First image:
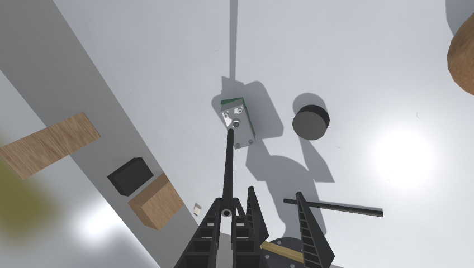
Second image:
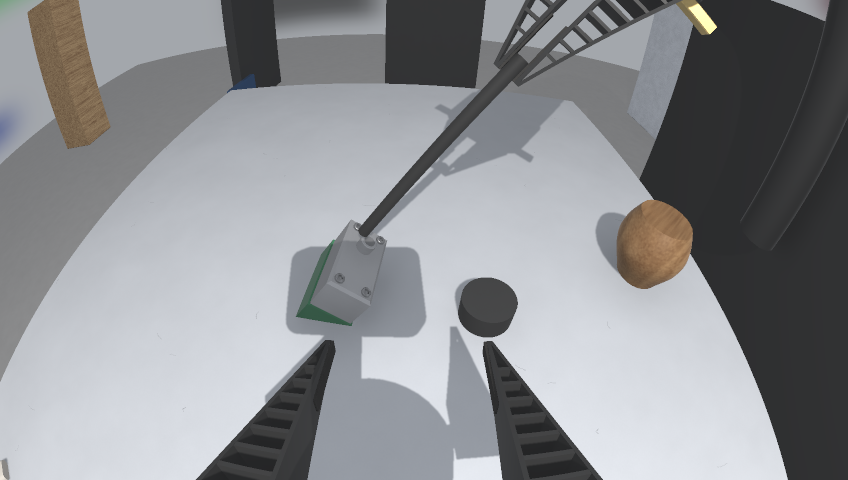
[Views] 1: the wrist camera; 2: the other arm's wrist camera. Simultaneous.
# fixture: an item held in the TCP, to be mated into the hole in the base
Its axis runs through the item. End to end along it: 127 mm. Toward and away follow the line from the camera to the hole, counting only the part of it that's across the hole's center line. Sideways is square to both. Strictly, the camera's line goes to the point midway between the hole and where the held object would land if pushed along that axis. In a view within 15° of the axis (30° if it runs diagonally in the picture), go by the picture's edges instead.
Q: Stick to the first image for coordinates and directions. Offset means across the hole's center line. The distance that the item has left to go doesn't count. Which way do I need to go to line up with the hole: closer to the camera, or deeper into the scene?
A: Closer to the camera.
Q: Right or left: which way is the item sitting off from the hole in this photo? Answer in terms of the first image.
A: left
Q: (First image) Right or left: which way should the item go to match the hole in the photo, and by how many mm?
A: Right, 5.8 mm
